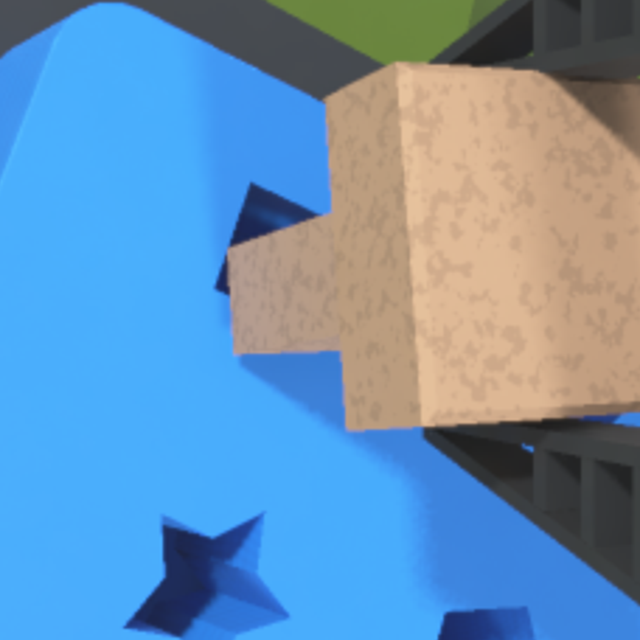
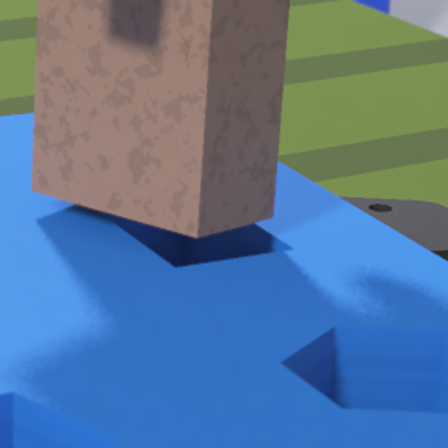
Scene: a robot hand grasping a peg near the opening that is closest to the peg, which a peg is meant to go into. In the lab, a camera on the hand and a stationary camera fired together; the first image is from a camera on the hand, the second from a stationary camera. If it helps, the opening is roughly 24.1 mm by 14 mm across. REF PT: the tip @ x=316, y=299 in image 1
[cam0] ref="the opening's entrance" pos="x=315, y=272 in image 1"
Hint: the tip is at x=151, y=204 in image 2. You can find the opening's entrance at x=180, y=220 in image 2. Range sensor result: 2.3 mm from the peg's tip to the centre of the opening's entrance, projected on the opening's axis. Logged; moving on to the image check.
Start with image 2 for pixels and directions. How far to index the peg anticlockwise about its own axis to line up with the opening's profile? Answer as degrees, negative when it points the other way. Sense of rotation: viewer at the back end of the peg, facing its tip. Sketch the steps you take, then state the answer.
Across its tip, its midline runs from x=71, y=182 to x=236, y=227
Matched to the opening, that would run from x=103, y=178 to x=203, y=232
So it's rolled about 22° anticlockwise
Answer: -22
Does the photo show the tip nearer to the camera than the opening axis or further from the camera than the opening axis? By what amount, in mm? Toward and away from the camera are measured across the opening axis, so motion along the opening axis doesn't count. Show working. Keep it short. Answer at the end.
Image 2: tip at x=151, y=204, opening at x=180, y=220
Image 1: tip at x=316, y=299, opening at x=315, y=272
Let g be the gap along the axis, d the offset away from image 2's camera, and s the offset to the right in image 2
s ≈ -3.1 mm
In image 2 it looks 1.5 mm out along the axis: 0.94 g + 0.34 d = 1.5
In image 1 it looks 3.3 mm across the axis (down is positive): -0.81 d - 0.58 s = 3.3
Solving: g = 2.3 mm, d = -1.9 mm
Answer: Nearer, 1.9 mm
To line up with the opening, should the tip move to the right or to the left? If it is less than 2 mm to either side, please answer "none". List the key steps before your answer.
Tip at x=151, y=204, opening at x=180, y=220
Gap along the axis ≈ 2.3 mm
Pushed straight in, it lands at x=150, y=225
Its miss has a component of 29.3 px to the left
Scale that way ≈ 9.48 px/mm
Offset = 29.3 / 9.48 = 3.1 mm
Answer: Right
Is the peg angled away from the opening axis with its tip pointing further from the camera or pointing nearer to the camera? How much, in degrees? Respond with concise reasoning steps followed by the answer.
Tip at x=151, y=204
20 mm back along its center line: x=162, y=13
If it were straight, that would be at x=157, y=17
The difference has a component of 4.4 px further from the camera
At about 2.51 px/mm, that's 4.4 / 2.51 = 1.8 mm
Its back end leans asin(1.8 / 20) = 5° that way, so its tip points nearer to the camera
Answer: Nearer, 5°
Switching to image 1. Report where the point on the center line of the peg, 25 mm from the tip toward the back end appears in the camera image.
x=422, y=274
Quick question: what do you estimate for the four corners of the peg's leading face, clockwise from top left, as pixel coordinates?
x=227, y=248, x=394, y=248, x=401, y=348, x=233, y=354
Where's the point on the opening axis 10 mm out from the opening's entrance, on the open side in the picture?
x=356, y=268
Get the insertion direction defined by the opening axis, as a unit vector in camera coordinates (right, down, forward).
[-0.49, 0.05, 0.87]
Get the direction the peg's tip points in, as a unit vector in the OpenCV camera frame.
[-0.45, 0.13, 0.88]
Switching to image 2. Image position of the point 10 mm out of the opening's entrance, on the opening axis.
x=183, y=129
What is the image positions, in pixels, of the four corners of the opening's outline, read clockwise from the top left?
x=71, y=192, x=184, y=177, x=294, y=249, x=175, y=267
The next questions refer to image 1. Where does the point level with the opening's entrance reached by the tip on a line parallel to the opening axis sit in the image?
x=307, y=300
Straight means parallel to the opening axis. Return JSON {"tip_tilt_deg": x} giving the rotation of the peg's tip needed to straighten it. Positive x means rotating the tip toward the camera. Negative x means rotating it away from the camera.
{"tip_tilt_deg": 2}
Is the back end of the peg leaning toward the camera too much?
Yes
